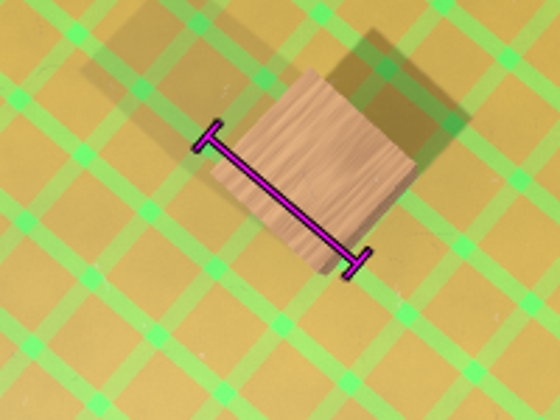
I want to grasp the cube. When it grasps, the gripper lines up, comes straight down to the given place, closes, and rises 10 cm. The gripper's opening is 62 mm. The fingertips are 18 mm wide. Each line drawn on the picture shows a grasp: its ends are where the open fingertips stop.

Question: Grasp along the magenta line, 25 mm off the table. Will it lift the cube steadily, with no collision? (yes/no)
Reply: yes
